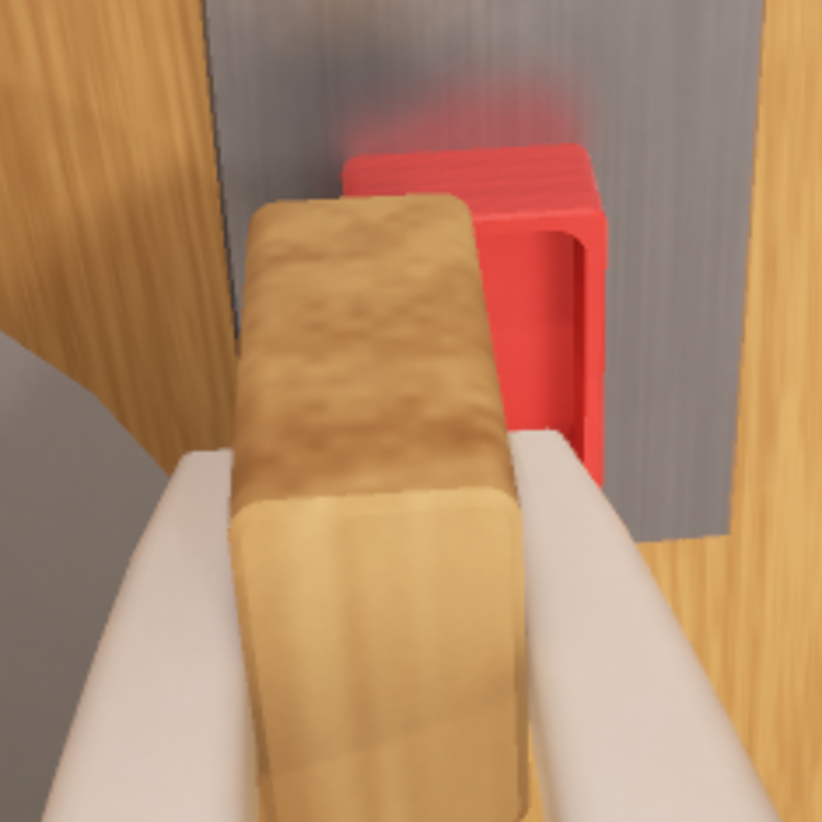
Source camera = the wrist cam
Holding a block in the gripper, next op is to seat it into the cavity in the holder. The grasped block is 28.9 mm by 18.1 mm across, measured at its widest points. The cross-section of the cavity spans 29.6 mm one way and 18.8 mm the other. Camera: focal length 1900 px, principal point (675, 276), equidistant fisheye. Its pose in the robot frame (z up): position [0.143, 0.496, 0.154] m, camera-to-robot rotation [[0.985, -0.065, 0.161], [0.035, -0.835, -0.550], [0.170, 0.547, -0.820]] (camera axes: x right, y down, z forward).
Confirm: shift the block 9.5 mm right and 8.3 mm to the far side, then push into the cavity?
Not yet. Tilt the block's tail end 6 degrees to the far side, pivoting on its tip. Then make that move, and guide it straight in.

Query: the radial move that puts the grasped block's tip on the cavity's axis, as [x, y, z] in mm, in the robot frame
[9.9, -7.8, 0.0]

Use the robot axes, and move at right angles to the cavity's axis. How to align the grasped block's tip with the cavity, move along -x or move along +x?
+x

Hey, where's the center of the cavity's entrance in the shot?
(480, 376)

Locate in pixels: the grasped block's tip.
(367, 350)

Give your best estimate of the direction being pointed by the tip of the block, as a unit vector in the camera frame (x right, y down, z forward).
[-0.17, -0.46, 0.87]

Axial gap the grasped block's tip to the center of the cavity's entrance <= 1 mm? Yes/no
No

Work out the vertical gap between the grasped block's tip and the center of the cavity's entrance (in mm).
5.8 mm

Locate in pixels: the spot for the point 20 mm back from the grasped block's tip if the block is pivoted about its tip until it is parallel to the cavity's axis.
(377, 504)

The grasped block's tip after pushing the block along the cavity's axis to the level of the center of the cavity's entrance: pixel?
(364, 311)
